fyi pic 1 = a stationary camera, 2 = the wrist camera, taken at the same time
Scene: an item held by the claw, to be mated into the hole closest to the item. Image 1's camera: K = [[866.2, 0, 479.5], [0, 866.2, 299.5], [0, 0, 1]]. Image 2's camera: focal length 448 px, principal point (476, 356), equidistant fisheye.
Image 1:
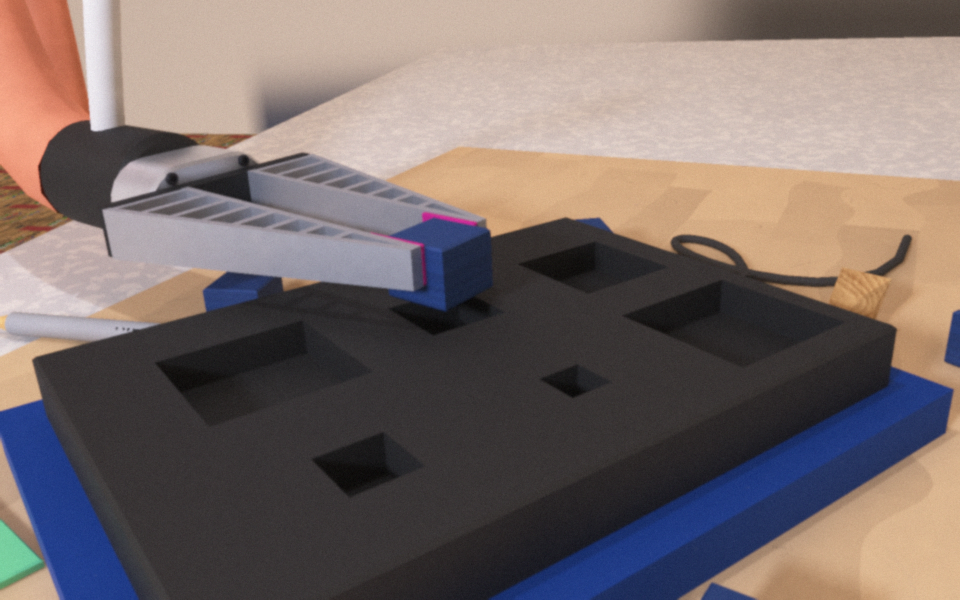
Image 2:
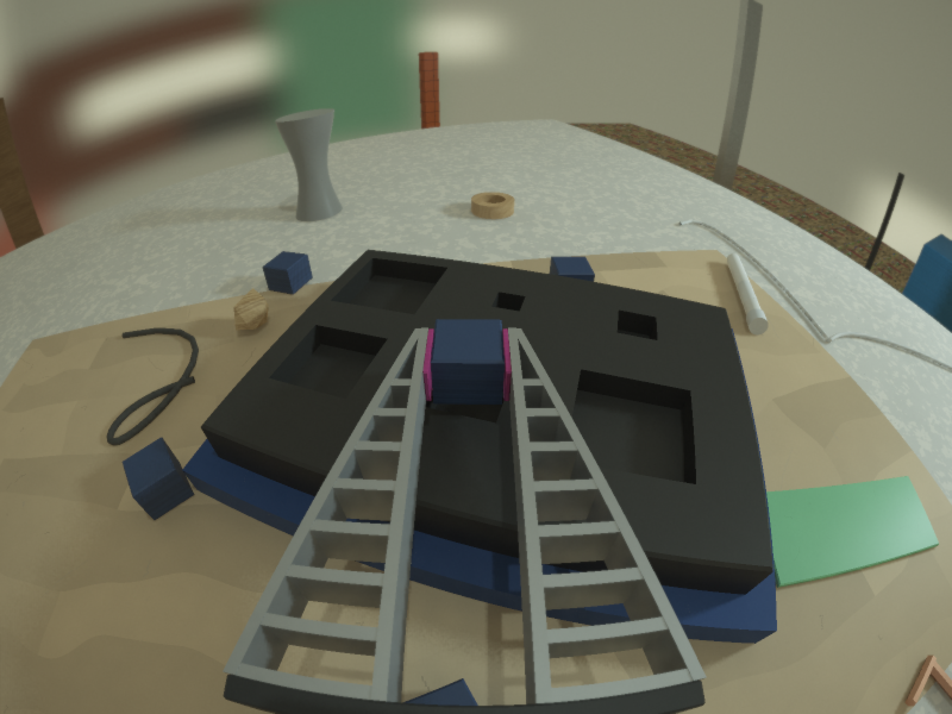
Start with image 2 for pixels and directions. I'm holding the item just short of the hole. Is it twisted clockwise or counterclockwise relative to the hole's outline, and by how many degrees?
Counterclockwise, 17 degrees.
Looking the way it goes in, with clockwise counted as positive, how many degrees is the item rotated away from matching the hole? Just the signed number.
-17
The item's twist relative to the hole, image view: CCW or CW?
CCW
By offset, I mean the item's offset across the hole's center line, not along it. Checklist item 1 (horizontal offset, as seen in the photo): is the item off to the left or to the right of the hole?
Left
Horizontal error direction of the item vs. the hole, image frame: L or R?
L
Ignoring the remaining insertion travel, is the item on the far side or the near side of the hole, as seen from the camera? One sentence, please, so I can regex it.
It is on the near side.
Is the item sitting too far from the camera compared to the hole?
No
